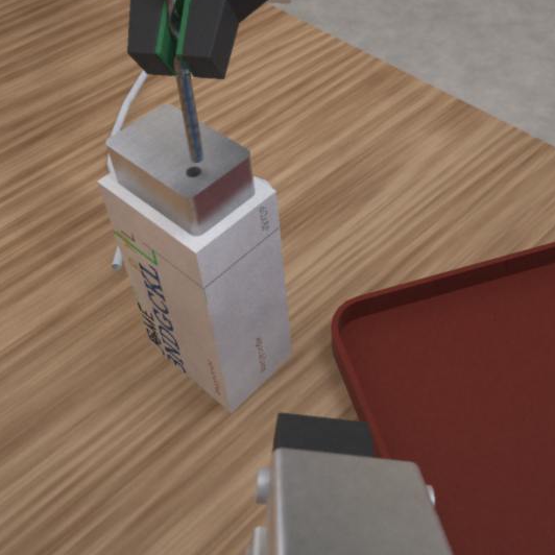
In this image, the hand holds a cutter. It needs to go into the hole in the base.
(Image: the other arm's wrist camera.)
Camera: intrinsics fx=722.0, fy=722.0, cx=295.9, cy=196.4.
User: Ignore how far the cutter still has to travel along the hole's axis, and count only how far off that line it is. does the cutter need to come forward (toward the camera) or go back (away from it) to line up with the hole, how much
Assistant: forward, 2 mm

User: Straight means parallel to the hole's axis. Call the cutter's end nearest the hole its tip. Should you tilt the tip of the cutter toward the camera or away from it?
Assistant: away

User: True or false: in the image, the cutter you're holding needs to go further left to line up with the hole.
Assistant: True
